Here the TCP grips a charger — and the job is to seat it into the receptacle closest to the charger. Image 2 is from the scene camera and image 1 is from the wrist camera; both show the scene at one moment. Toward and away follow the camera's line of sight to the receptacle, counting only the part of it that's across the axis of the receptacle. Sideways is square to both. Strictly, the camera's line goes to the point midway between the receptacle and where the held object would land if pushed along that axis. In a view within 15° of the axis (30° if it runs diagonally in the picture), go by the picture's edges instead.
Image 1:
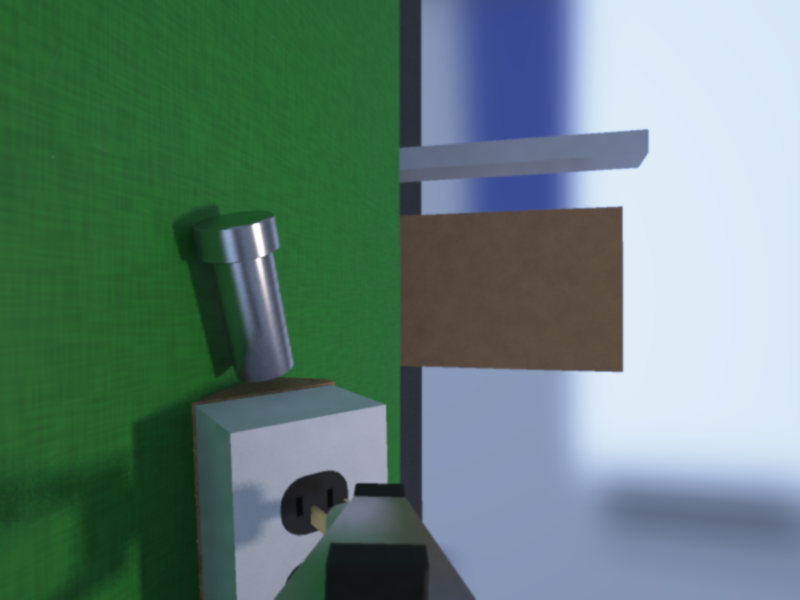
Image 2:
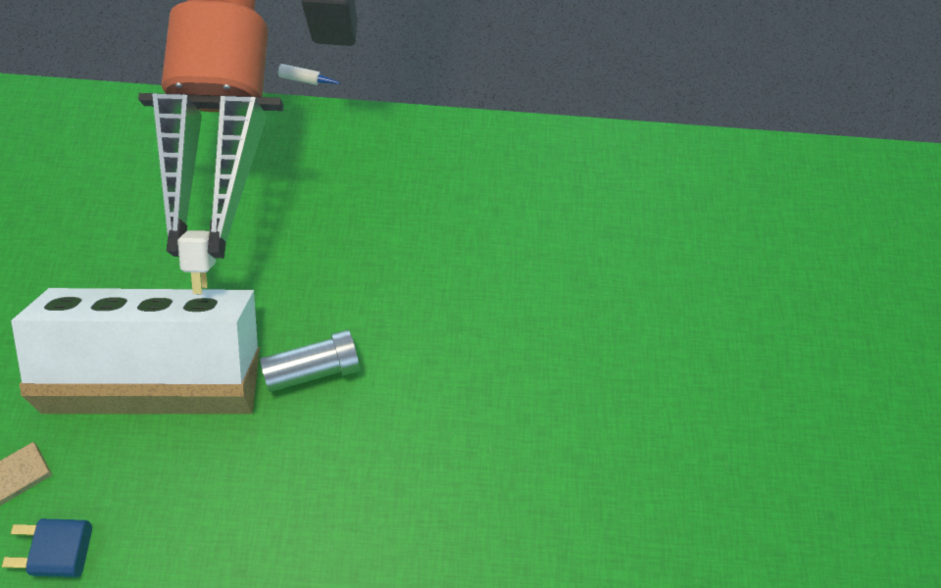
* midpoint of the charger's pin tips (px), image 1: [328, 510]
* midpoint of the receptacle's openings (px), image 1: [315, 502]
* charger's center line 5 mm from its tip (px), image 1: [335, 515]
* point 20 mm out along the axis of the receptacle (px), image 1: [340, 522]
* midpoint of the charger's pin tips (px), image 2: [200, 290]
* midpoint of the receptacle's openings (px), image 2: [200, 304]
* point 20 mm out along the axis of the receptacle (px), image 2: [198, 278]
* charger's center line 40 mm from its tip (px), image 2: [195, 238]
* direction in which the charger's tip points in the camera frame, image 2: [-0.03, 0.93, 0.36]
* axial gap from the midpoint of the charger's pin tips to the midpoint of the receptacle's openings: 10.8 mm
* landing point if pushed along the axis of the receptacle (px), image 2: [201, 304]
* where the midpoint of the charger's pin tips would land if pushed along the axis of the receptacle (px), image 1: [315, 500]
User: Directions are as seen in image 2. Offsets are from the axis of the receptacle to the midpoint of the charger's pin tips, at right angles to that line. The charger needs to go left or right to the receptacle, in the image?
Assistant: Left
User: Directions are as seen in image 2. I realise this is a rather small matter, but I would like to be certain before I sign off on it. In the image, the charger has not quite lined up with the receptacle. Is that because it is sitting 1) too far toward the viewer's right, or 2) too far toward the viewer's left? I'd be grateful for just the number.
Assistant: 1
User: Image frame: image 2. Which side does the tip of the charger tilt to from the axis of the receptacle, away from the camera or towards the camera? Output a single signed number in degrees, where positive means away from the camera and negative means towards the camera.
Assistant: 0
